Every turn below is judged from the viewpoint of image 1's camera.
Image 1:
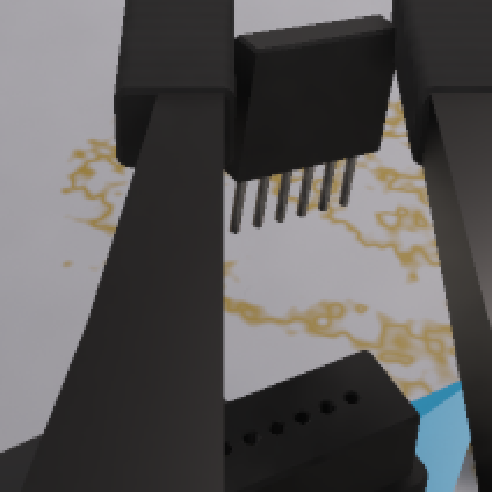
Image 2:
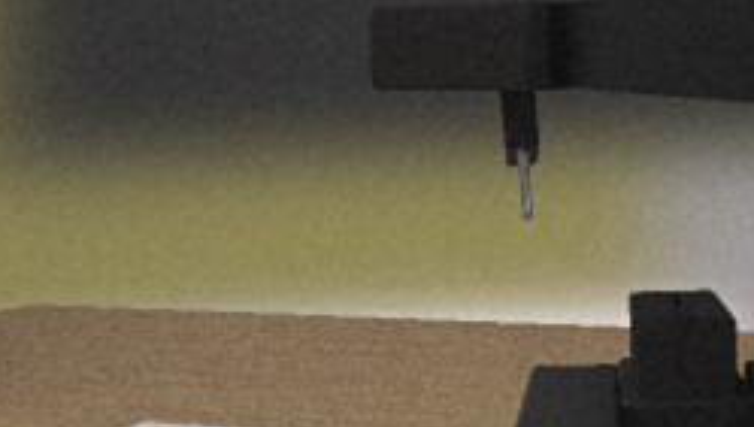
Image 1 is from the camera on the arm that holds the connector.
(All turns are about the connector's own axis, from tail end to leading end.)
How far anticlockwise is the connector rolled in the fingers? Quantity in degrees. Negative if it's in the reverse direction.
31
